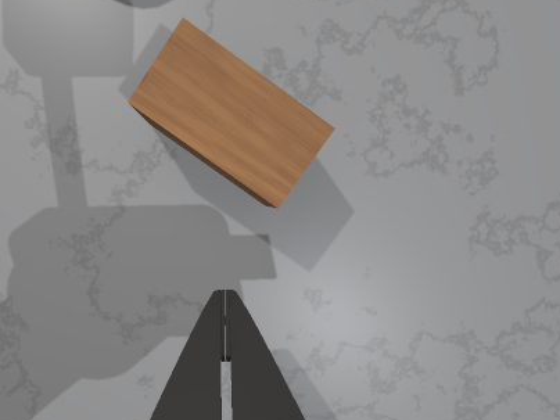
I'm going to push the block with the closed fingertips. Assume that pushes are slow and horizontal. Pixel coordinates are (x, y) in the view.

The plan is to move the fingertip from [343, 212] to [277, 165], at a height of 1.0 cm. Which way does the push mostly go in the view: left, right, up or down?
left

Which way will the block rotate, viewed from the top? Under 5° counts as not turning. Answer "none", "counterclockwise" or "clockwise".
none
